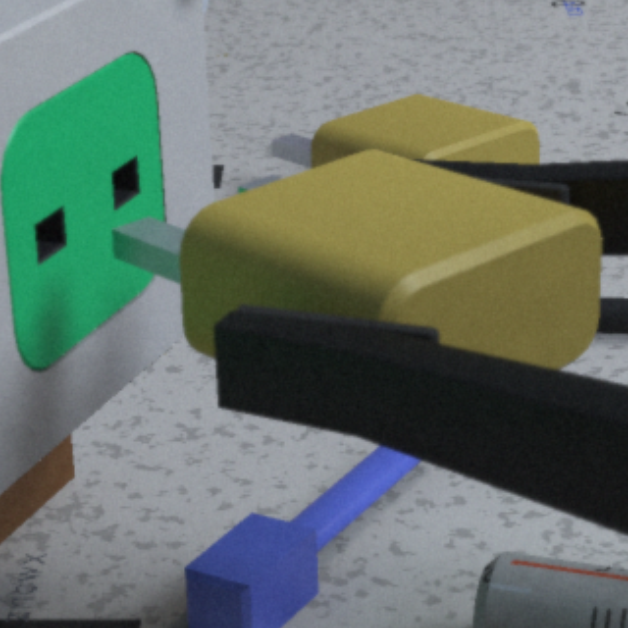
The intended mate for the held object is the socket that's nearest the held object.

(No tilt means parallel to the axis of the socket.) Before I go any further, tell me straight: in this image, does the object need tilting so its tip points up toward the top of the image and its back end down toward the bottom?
No
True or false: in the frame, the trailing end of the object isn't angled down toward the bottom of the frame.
False
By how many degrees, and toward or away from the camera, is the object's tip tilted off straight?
22 degrees, away from the camera.
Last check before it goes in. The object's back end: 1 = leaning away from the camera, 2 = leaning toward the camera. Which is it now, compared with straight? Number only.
2
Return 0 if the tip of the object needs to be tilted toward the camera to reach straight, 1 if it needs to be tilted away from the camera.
0
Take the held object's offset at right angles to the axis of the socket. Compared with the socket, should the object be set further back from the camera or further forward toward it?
Further forward
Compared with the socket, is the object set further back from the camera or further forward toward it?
Further back
